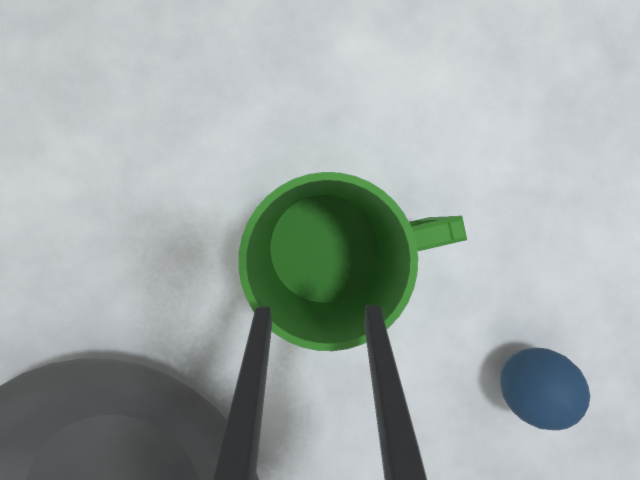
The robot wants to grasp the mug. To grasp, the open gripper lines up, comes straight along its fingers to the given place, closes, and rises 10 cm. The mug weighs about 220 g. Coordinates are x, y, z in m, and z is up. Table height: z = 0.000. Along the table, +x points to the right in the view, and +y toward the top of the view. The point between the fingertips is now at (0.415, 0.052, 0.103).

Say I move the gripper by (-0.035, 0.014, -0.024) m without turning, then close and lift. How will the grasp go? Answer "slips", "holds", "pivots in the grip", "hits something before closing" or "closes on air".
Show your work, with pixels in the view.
Open fingertips: (202, 274) and (283, 273)
Their height above the table: 0.079 m
Way in: clear.
The fingers overlap it by 0.017 m from their tips.
Width at the pads: 0.007 m
Once gripped, the pads press on it head-on.
Weight: about 220 g
Center of mass: (335, 250)
The pads can hold that.
Answer: holds
